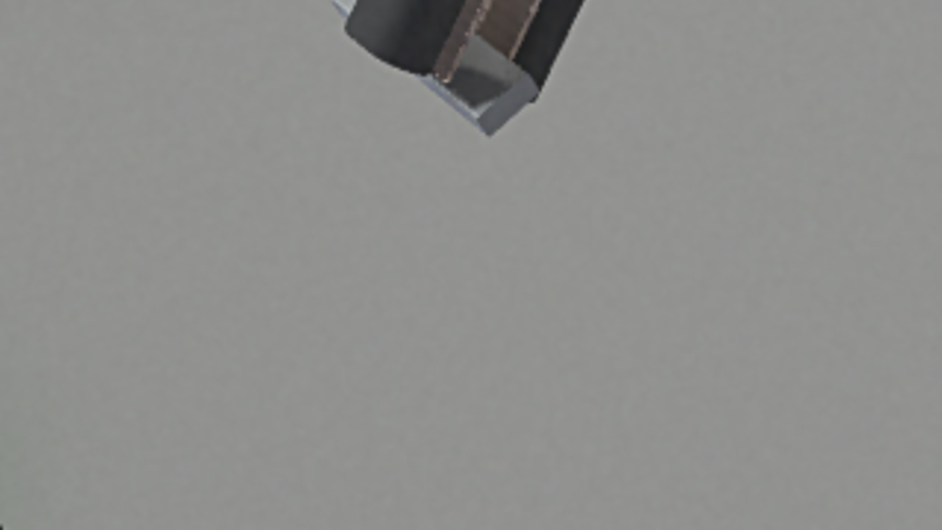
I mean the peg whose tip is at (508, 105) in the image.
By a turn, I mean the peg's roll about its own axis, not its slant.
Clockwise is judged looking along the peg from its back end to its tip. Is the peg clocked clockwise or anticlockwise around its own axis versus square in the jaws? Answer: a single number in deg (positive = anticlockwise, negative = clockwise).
31

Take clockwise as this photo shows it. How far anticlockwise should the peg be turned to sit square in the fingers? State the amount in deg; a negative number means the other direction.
31
